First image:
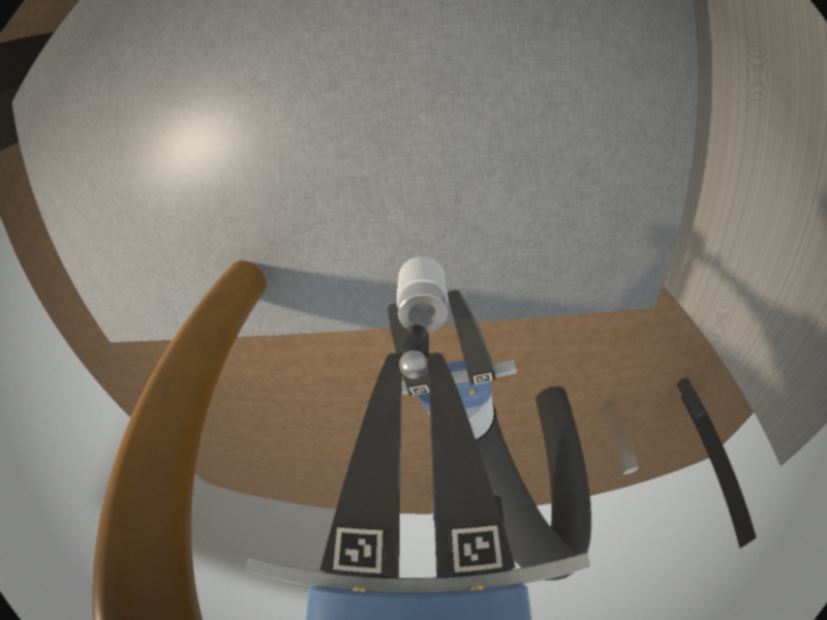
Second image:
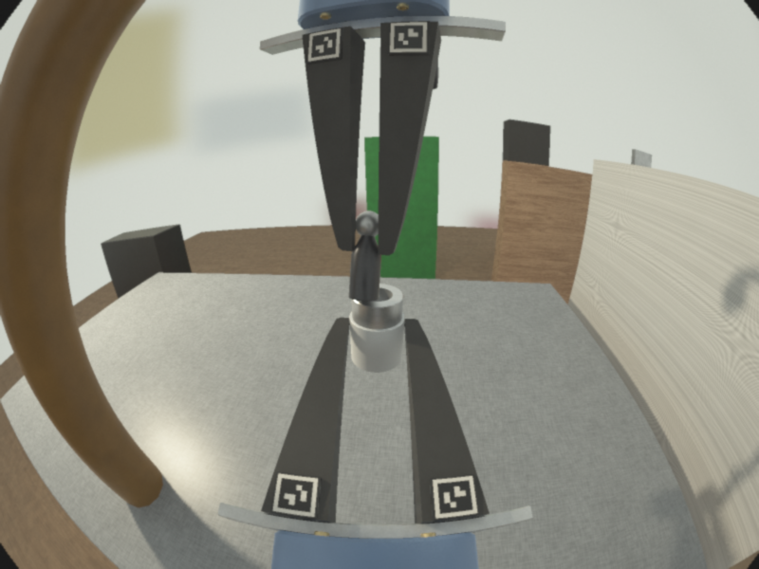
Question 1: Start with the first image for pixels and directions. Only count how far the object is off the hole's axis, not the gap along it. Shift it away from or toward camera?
Toward

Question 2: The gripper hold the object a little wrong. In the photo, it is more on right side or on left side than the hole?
Left side

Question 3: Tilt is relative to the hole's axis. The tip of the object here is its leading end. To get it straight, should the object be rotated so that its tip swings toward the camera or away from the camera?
Toward the camera

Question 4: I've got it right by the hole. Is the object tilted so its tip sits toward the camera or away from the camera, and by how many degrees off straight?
Tip away from the camera, 20°

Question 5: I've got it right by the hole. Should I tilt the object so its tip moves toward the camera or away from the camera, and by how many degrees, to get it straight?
Tip toward the camera, 20°

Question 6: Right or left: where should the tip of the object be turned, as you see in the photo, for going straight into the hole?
left
